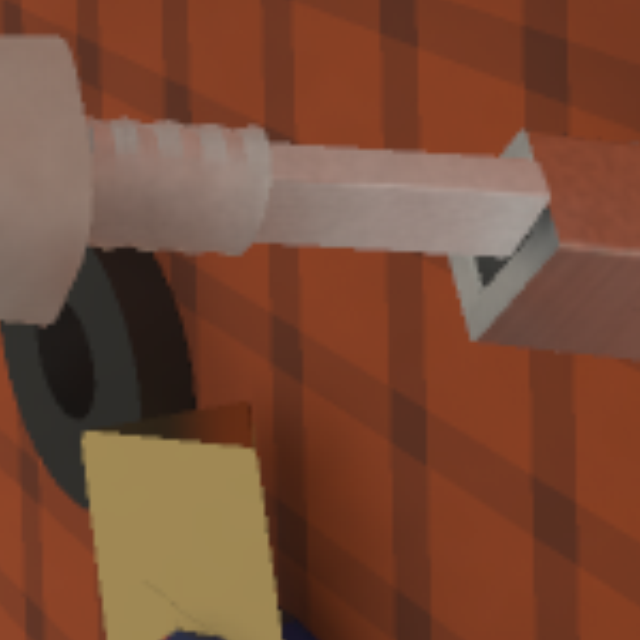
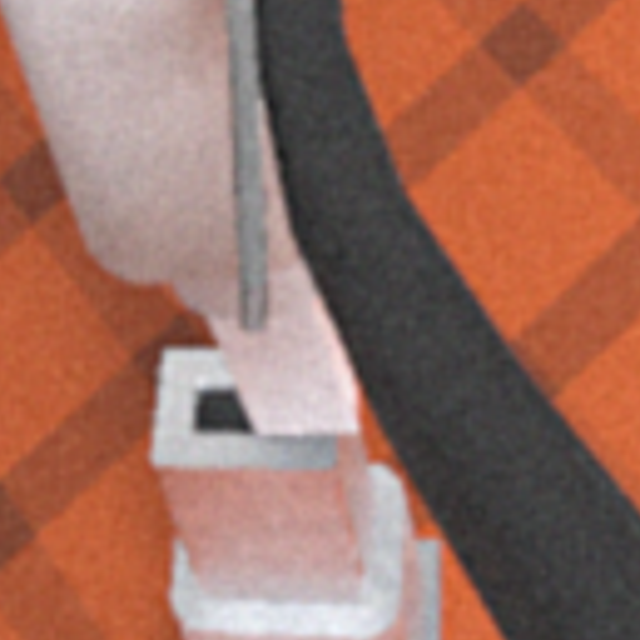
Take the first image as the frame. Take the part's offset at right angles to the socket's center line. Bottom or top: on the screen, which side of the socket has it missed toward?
top
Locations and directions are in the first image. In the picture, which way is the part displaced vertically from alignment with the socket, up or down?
Up
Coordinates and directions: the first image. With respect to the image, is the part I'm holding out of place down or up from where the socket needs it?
up
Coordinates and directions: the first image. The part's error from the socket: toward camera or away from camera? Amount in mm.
Toward camera, 3.9 mm.
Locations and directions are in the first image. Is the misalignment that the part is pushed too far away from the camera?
No
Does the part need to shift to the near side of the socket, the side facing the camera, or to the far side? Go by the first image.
far
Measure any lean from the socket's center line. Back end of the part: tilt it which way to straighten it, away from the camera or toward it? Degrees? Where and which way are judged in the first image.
Toward the camera, 2°
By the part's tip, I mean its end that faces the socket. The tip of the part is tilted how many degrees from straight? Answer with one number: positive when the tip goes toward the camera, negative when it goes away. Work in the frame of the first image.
+2°
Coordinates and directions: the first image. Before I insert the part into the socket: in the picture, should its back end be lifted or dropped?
Lifted
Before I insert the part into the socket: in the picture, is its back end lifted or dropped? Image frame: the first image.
Dropped
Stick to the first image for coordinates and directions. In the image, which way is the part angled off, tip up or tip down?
Tip up
